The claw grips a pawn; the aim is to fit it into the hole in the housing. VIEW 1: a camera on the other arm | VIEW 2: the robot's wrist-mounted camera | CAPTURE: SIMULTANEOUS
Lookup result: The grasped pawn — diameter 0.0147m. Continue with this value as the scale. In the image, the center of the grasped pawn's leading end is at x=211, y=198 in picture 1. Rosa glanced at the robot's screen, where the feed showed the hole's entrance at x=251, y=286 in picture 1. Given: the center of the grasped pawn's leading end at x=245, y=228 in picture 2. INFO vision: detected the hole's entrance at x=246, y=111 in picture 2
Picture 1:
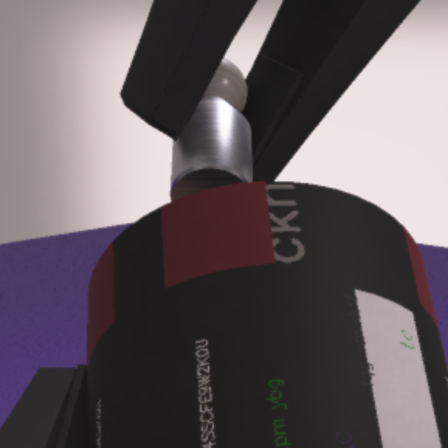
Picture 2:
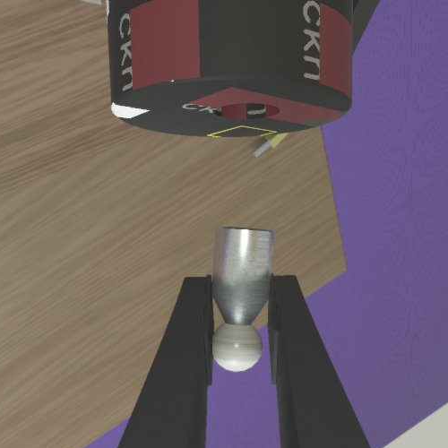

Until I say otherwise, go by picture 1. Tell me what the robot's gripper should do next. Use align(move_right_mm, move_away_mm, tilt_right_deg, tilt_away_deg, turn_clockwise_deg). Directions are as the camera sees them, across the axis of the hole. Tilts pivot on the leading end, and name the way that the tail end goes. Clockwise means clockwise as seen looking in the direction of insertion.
align(5.2, -6.7, -4, -3, 0)
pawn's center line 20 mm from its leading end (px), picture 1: x=212, y=123
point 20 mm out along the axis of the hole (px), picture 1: x=241, y=192
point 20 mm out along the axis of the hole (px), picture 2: x=248, y=202
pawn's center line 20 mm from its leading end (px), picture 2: x=239, y=308
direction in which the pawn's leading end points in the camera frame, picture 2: [0.07, -0.99, -0.13]
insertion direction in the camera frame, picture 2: [-0.02, -0.99, -0.14]
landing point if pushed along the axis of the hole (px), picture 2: x=243, y=120
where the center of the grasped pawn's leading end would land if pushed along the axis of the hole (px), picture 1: x=221, y=314
